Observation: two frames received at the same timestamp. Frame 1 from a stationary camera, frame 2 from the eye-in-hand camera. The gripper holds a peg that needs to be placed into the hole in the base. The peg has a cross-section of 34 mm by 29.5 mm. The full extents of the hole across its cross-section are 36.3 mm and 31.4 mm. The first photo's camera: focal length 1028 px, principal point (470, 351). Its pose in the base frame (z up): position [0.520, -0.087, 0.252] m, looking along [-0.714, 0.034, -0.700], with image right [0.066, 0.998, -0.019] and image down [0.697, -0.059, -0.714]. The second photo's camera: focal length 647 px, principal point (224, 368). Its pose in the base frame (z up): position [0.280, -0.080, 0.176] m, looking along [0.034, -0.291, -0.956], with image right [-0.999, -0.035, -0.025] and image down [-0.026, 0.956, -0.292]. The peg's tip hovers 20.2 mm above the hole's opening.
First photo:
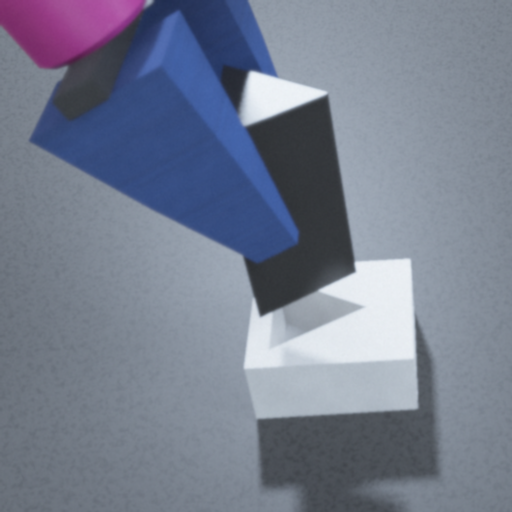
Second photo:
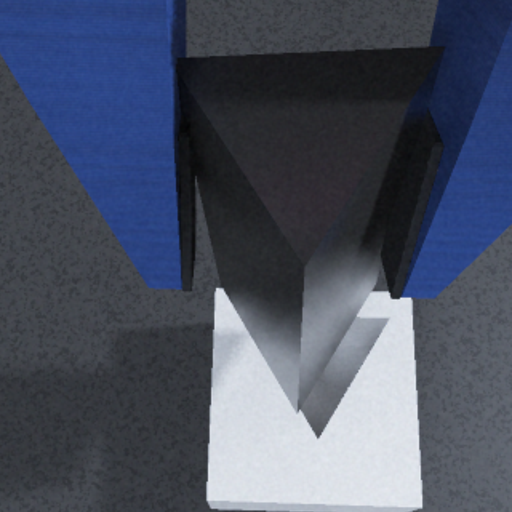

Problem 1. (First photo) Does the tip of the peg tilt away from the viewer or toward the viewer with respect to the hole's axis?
away

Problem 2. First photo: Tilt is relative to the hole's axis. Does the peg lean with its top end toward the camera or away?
toward

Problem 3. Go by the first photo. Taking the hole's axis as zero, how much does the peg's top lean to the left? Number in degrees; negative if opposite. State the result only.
2

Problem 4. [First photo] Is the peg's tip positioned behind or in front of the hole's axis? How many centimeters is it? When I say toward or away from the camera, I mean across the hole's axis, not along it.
in front, 0.66 cm

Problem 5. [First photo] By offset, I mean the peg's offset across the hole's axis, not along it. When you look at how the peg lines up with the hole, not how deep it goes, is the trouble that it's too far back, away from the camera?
No

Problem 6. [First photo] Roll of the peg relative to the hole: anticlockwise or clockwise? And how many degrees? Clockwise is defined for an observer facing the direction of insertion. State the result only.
0°

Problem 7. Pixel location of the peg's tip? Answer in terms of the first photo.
(294, 277)

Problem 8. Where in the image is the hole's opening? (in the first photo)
(304, 310)

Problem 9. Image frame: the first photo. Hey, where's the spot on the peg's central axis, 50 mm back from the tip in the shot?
(265, 148)

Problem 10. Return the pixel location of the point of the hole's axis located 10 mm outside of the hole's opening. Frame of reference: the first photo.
(300, 287)

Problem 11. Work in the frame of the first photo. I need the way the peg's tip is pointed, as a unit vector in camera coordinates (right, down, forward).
[0.03, 0.66, 0.75]

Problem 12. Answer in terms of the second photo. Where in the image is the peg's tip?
(297, 326)

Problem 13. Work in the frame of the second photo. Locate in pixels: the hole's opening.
(317, 355)

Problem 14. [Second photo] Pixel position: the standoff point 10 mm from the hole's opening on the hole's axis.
(322, 342)

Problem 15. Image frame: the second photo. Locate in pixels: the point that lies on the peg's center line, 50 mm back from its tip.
(301, 196)

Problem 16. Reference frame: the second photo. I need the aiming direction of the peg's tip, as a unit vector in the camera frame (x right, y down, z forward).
[0.09, 0.31, 0.95]

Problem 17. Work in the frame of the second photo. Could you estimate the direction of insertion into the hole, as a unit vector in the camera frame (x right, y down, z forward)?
[0.02, 0.29, 0.96]

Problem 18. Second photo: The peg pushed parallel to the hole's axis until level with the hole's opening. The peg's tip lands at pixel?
(290, 355)

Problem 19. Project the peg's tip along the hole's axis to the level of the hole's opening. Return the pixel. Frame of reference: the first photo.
(303, 323)
